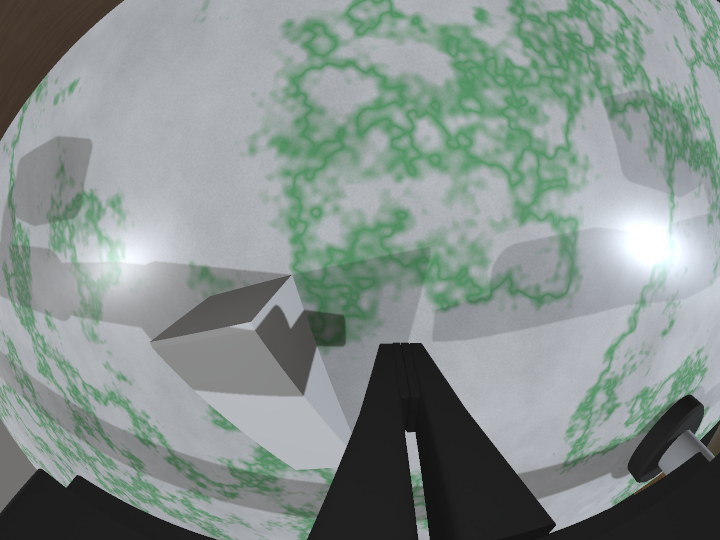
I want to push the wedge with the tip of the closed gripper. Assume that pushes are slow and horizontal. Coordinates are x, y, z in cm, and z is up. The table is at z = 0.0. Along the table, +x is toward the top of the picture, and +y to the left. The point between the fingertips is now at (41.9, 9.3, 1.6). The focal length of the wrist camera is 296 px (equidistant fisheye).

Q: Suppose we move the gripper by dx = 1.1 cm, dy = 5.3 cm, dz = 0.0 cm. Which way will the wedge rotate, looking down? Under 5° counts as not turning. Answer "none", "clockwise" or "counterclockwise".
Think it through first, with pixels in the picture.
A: The push goes from (399, 359) to (238, 323).
In the picture, it goes mostly left.
The center of mass is at (271, 386). Projected to the push's height, it's at (269, 390).
The push's line passes above the center of mass.
Pushing left, above the center of mass, turns it counterclockwise.
Answer: counterclockwise
